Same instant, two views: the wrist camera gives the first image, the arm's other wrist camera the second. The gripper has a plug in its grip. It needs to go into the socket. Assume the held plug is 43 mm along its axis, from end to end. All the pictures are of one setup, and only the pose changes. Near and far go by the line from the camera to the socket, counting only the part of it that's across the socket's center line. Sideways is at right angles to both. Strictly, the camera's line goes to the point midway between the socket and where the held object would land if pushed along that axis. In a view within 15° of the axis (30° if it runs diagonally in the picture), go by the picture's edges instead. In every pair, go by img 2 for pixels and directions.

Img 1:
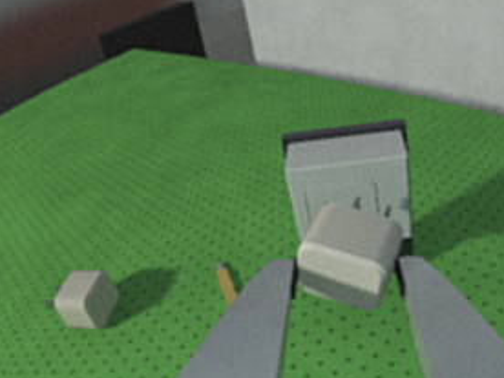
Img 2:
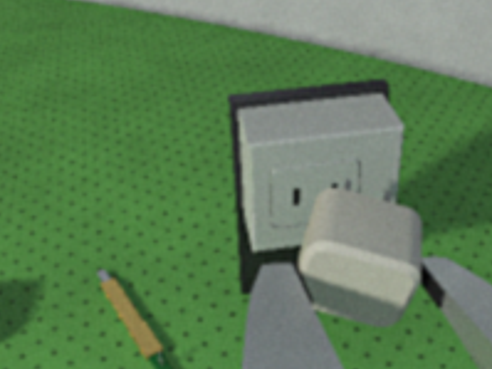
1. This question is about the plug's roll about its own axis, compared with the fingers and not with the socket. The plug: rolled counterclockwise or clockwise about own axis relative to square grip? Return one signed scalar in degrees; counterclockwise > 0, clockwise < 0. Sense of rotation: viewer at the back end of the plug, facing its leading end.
-6
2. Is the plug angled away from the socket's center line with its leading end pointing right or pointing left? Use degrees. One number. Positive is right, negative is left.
+19
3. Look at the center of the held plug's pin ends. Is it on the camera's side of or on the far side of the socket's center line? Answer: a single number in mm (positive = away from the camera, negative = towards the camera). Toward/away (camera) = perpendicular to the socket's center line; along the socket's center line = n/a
-3.1
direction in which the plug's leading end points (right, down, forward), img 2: [0.33, -0.57, 0.75]

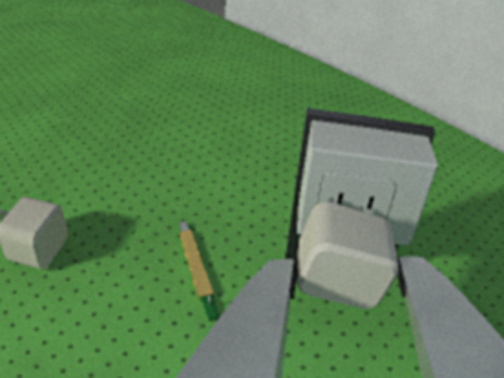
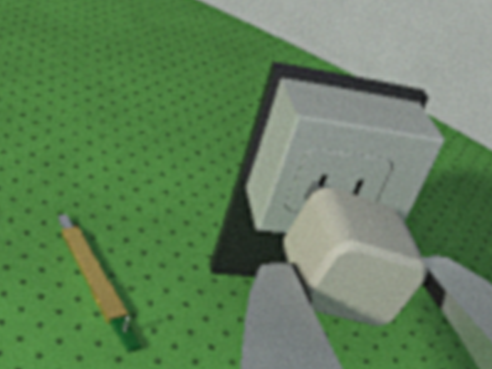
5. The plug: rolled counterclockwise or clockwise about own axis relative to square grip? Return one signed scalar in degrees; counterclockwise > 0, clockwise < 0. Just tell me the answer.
-21
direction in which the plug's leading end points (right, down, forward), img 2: [-0.01, -0.56, 0.83]

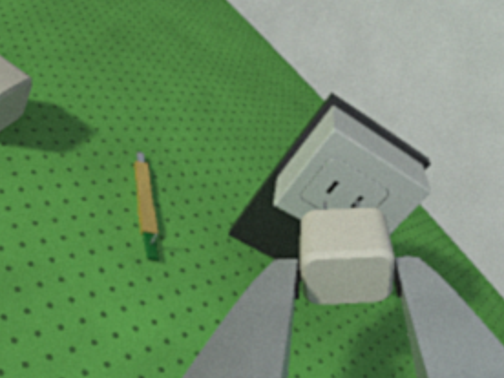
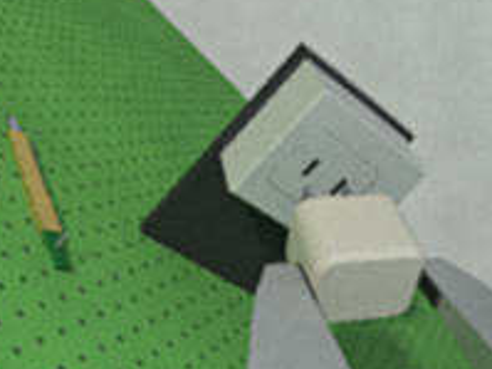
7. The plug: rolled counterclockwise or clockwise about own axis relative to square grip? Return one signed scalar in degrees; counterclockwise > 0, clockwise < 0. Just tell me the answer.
0
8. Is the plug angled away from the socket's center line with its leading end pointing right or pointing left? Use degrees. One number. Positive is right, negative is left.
-1
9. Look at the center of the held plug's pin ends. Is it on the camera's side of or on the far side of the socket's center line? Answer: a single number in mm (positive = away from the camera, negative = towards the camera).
0.0
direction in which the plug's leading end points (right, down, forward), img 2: [-0.05, -0.57, 0.82]

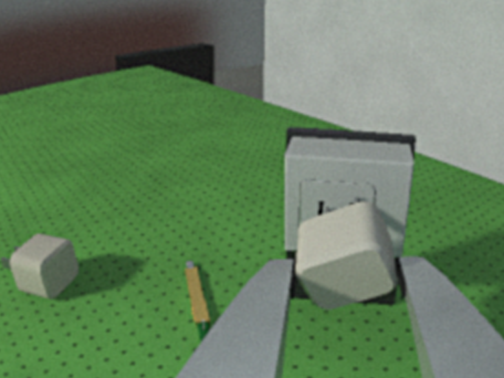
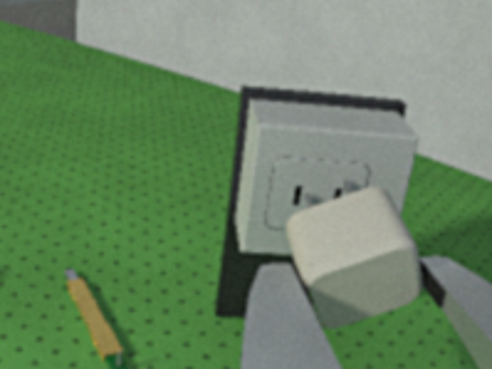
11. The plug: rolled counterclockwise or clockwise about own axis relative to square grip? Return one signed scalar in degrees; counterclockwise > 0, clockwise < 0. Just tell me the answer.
+22
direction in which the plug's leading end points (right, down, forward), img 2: [-0.01, -0.56, 0.83]

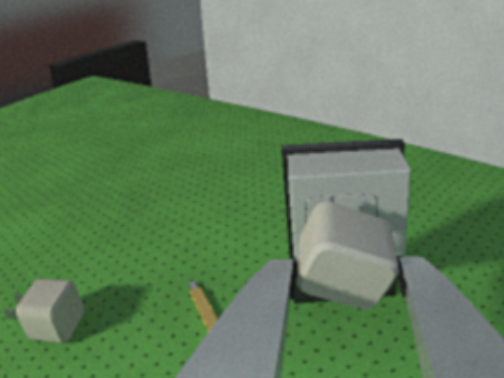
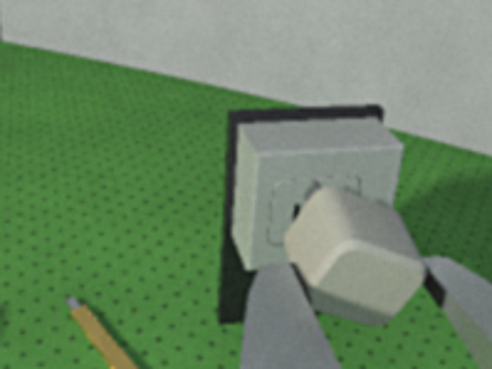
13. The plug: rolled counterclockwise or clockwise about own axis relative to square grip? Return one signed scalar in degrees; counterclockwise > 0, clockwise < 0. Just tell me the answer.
-24
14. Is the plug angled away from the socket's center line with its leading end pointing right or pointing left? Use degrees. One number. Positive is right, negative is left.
+8
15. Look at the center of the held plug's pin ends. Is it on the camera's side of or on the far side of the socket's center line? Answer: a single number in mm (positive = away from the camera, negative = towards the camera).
-9.2
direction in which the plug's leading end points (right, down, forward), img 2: [-0.01, -0.56, 0.83]

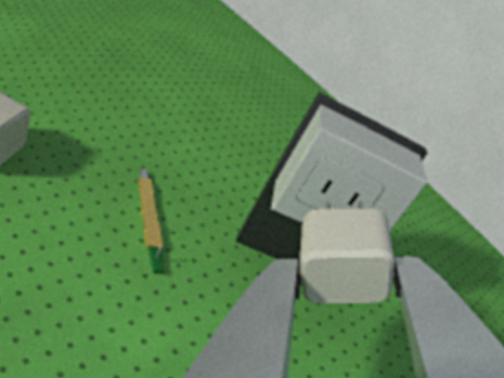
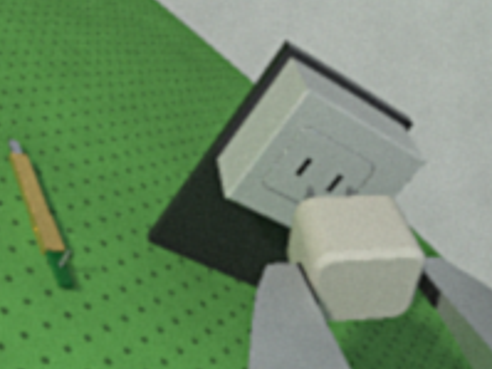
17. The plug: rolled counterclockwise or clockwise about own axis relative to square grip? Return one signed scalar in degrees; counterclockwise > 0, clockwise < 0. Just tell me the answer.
0
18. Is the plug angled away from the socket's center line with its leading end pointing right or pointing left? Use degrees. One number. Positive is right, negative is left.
0
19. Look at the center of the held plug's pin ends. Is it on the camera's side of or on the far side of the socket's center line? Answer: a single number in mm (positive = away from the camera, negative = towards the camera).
+2.6
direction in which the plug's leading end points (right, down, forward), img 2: [-0.01, -0.56, 0.83]
